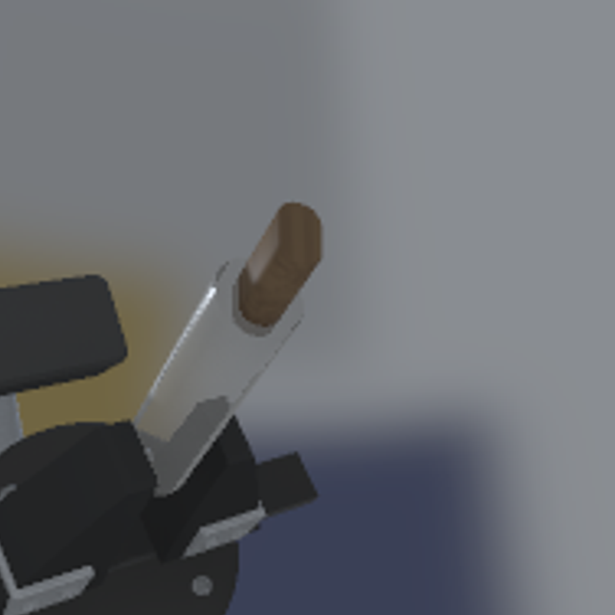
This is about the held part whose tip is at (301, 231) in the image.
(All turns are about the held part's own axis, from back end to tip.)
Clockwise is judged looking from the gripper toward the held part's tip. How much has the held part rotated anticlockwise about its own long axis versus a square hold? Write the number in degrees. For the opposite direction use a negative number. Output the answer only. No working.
26

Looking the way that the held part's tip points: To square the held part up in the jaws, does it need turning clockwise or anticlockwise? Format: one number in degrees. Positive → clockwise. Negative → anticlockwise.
26
